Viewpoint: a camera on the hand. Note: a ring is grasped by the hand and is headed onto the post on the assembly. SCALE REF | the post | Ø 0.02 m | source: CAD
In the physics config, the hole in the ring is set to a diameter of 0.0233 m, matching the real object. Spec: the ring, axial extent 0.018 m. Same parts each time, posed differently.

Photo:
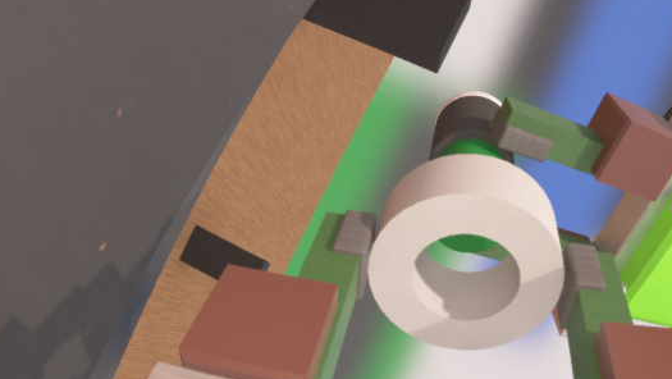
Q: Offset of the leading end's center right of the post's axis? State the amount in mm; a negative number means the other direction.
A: 0.0

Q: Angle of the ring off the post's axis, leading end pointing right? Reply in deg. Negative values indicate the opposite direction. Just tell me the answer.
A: 0

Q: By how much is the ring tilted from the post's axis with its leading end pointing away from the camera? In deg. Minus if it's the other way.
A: 0
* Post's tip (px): x=468, y=220
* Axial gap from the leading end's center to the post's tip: 5.9 mm

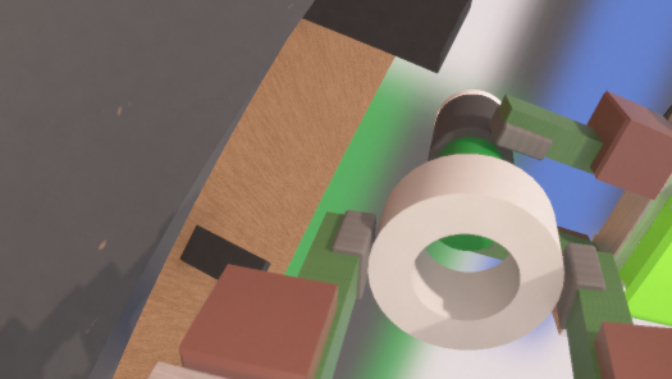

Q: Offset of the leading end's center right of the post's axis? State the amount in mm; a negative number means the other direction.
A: 0.3

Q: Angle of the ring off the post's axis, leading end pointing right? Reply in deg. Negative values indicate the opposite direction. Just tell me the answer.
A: 0

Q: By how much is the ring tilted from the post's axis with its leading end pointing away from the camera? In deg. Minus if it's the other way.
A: 0
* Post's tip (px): x=467, y=217
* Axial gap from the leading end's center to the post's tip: 6.1 mm

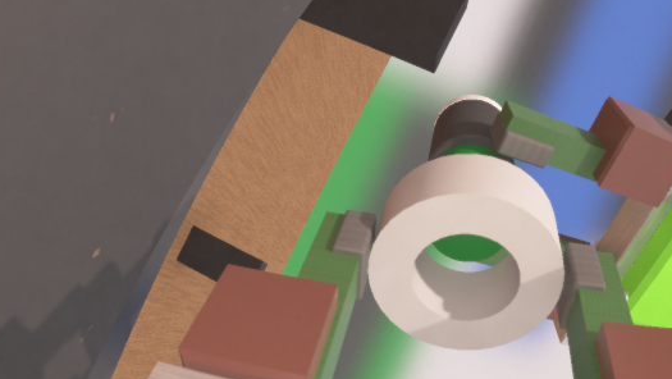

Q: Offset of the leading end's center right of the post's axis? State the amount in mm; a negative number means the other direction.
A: 0.0

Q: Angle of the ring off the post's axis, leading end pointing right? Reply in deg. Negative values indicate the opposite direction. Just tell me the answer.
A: 0

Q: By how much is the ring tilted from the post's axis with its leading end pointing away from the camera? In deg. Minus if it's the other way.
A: 0
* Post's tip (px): x=468, y=228
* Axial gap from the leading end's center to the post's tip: 1.7 mm

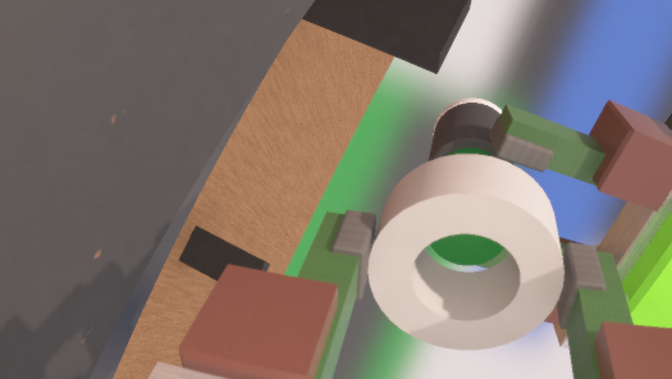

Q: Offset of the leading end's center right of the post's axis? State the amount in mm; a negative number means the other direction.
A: 0.2

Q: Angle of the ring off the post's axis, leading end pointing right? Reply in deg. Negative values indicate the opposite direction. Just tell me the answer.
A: 0

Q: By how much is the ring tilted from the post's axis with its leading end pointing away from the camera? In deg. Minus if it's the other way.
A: 0
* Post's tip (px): x=467, y=232
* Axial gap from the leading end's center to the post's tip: 1.5 mm

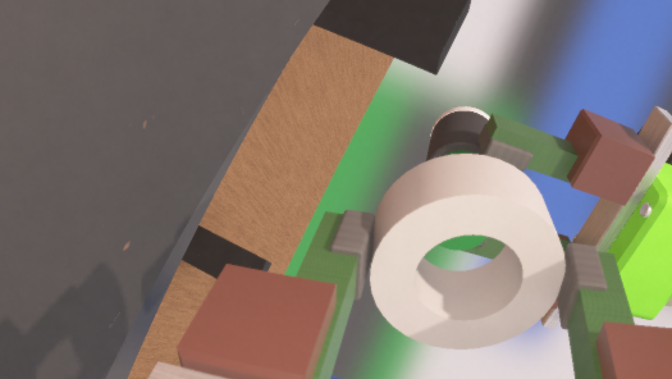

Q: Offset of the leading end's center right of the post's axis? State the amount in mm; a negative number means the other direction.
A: 1.1

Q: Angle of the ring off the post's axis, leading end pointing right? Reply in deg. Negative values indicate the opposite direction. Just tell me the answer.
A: -7

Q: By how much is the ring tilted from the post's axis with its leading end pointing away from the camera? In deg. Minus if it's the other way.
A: -1
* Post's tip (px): x=458, y=221
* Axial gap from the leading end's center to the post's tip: 25.6 mm

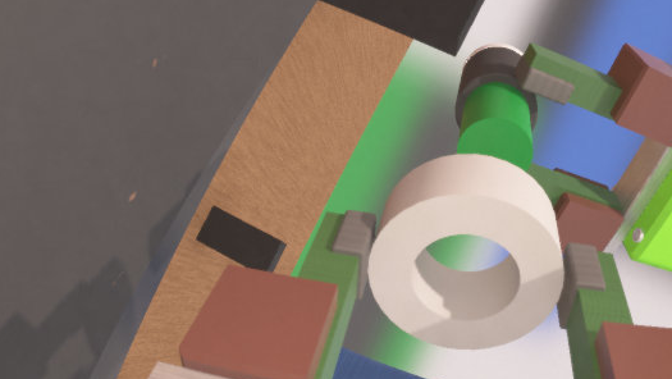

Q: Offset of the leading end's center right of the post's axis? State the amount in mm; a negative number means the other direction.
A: -5.1

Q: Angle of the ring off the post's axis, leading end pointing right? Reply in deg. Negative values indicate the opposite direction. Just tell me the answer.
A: -1

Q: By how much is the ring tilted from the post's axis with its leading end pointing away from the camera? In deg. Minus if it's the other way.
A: 1
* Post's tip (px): x=494, y=153
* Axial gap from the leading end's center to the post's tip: 21.0 mm

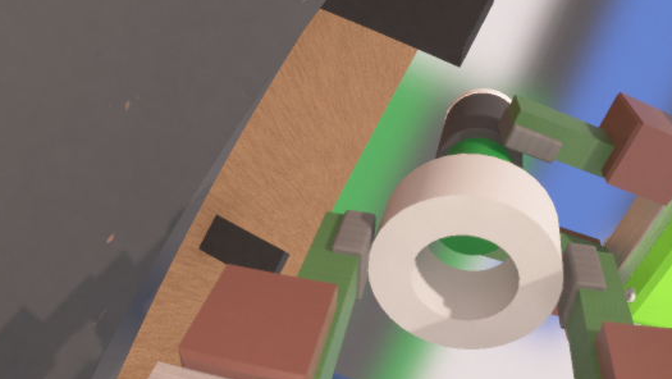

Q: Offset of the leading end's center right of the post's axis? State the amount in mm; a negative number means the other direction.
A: 0.0

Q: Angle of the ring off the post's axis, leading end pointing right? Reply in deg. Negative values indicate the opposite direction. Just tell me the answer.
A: 0

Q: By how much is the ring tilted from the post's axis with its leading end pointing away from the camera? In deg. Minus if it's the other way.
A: -1
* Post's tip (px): x=472, y=221
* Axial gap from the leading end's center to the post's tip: 2.5 mm

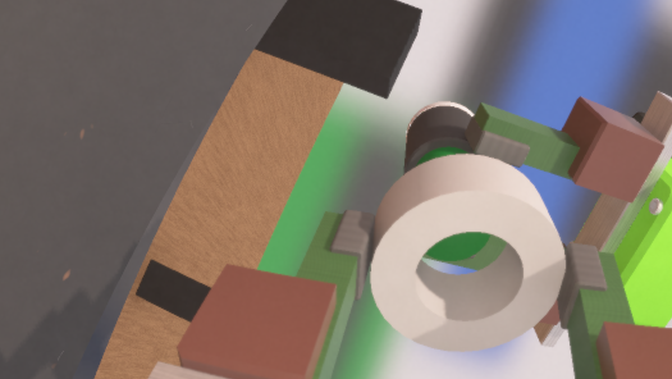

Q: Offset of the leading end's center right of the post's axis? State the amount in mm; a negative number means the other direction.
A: 2.1

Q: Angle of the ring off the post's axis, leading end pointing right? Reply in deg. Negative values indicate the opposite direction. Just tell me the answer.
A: -2

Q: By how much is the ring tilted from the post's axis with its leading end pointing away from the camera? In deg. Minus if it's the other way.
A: -1
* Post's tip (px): x=451, y=227
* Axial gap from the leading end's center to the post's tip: 3.0 mm
